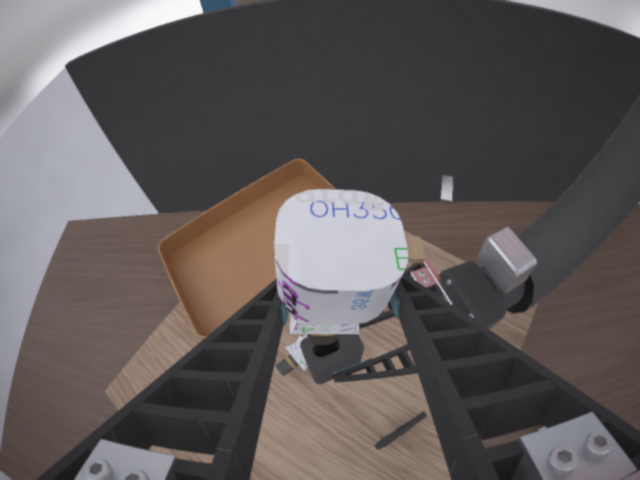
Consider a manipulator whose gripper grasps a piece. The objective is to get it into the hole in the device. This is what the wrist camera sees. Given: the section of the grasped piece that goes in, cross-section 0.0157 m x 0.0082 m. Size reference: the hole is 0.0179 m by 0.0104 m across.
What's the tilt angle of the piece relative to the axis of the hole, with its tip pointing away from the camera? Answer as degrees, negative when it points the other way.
-2
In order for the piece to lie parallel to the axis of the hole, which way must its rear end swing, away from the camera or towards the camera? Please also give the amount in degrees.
Towards, 2°
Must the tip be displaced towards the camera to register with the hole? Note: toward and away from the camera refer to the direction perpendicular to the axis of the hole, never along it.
No
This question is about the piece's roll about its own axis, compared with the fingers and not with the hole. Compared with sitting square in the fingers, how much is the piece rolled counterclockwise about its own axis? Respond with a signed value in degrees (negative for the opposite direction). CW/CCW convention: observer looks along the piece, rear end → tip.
0
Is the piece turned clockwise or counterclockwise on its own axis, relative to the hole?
Clockwise
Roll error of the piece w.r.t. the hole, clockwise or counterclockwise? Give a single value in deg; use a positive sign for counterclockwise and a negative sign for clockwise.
-21
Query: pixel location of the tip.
(321, 338)
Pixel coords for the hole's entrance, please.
(326, 347)
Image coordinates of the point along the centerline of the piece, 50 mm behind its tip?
(329, 295)
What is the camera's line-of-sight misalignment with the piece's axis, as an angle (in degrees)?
21°
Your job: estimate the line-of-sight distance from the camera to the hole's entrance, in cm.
20.8 cm
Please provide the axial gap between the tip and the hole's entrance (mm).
25.6 mm
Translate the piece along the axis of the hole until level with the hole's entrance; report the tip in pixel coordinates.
(323, 351)
